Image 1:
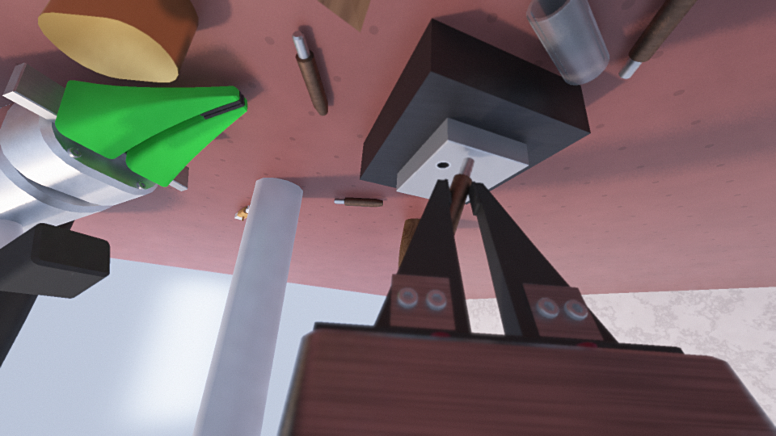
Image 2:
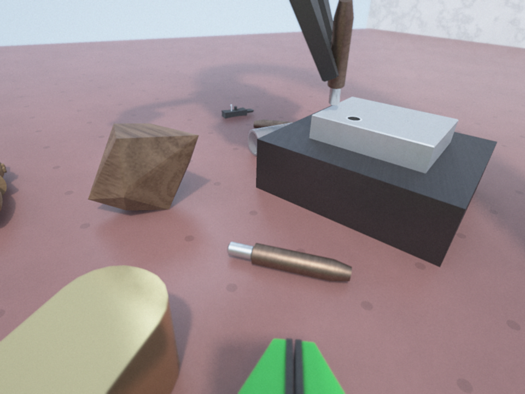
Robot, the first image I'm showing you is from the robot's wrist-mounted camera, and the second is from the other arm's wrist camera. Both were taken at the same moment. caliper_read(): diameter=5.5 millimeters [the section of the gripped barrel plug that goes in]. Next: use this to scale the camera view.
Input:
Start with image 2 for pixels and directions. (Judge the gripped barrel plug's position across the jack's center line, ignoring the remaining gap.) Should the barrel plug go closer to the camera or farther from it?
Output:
Closer
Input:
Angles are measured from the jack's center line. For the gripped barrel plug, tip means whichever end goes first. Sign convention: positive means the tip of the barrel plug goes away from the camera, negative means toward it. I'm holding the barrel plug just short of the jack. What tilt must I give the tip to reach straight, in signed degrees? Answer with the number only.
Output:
-18
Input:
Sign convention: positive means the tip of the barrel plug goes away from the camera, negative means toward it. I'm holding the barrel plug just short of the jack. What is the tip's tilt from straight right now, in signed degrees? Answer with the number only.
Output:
18
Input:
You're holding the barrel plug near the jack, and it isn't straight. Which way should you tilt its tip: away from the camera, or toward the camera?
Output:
toward
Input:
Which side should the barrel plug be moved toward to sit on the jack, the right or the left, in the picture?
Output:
right
